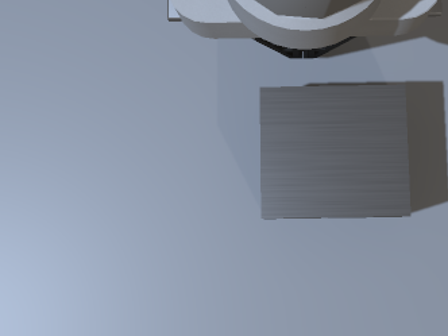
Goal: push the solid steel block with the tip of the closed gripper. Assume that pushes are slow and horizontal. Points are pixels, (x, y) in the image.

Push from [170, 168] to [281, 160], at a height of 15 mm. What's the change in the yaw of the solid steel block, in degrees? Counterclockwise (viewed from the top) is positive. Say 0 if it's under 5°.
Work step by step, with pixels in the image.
In the image, it goes mostly right.
The center of mass is at [332, 154].
The push's line passes through the center of mass.
Pushing right, through the center of mass, slides it with almost no turn.
Answer: 0
